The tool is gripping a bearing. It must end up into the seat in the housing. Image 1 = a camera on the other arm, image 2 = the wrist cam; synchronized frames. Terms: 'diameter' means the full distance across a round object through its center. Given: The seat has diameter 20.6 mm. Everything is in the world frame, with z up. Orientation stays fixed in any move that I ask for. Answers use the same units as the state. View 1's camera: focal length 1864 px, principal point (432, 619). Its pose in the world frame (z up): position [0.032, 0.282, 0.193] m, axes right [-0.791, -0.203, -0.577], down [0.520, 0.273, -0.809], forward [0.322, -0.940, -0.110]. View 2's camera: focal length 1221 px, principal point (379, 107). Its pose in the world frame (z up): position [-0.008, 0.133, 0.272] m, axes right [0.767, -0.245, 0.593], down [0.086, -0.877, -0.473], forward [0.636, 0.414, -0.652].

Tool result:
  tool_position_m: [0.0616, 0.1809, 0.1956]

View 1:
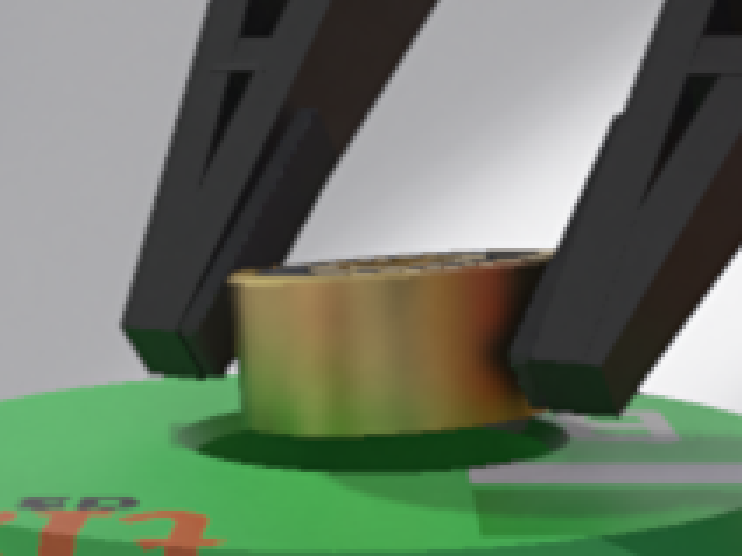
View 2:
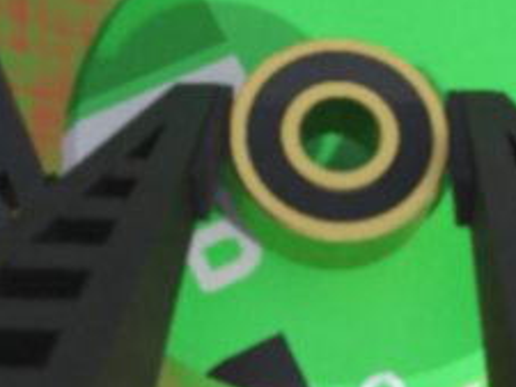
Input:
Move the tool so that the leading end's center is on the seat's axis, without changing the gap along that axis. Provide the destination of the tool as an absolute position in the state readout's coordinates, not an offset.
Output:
[0.0627, 0.1839, 0.1964]
